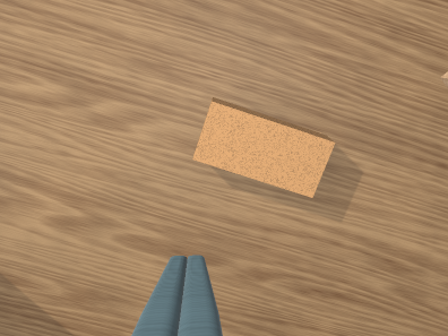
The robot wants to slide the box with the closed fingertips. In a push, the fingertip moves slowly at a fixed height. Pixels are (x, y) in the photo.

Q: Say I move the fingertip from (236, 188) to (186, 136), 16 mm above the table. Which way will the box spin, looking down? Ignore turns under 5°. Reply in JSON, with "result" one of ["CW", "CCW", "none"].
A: {"result": "CW"}
